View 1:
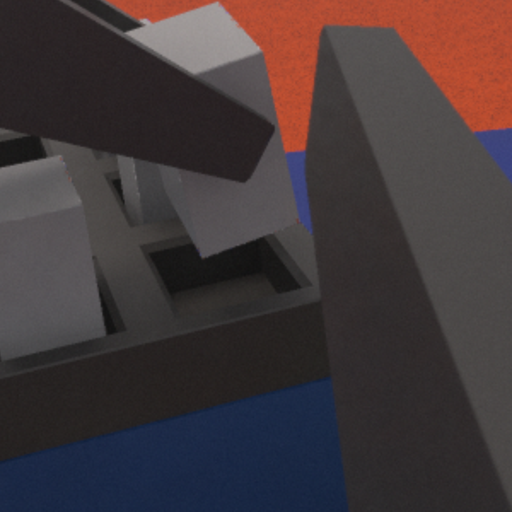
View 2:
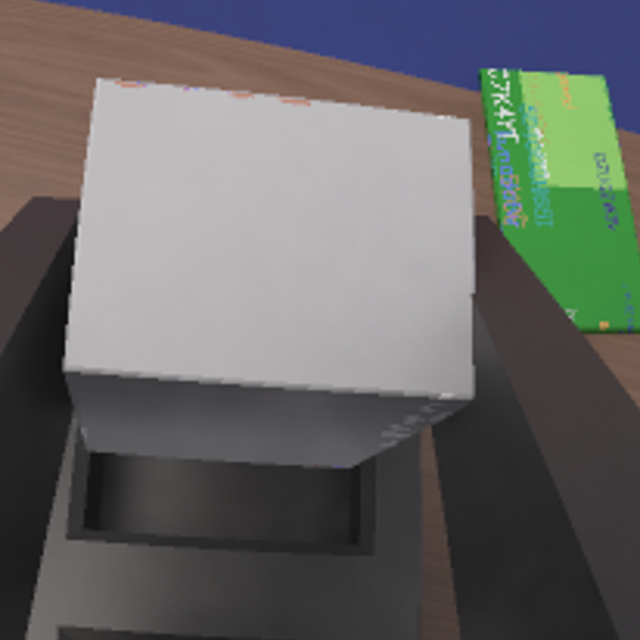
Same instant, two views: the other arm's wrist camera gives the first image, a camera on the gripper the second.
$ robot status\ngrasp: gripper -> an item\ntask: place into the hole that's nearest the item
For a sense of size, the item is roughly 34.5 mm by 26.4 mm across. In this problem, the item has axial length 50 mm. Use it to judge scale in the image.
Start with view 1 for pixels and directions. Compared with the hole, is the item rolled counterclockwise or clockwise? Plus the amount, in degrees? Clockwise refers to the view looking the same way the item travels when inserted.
1° counterclockwise

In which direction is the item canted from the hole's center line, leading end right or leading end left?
right

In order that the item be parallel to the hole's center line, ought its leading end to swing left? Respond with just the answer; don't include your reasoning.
yes

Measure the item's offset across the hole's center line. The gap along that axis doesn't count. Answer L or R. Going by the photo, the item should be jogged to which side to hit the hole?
L

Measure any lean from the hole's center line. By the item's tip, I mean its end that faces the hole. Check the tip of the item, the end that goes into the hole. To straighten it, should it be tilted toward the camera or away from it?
Toward the camera

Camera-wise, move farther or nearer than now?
Nearer

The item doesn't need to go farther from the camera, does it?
No, it doesn't.

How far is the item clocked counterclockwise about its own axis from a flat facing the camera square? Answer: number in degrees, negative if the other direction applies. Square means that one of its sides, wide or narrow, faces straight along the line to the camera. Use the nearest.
+10

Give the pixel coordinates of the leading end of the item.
(230, 208)

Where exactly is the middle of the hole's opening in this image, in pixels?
(221, 264)

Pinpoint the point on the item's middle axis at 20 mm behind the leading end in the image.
(214, 144)

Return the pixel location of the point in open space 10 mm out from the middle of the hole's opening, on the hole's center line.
(217, 230)

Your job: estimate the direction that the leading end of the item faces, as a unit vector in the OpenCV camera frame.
[0.23, 0.84, 0.49]

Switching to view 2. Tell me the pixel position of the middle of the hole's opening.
(226, 428)

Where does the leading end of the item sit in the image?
(224, 362)

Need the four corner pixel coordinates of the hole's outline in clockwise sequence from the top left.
(102, 320), (363, 334), (361, 542), (80, 526)

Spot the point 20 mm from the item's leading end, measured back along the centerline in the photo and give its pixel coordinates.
(241, 323)

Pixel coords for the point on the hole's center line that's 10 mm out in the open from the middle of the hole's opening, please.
(225, 407)

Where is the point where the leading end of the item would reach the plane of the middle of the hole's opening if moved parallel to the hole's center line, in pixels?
(225, 399)

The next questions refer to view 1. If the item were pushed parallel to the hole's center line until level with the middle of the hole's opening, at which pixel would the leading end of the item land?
(237, 260)
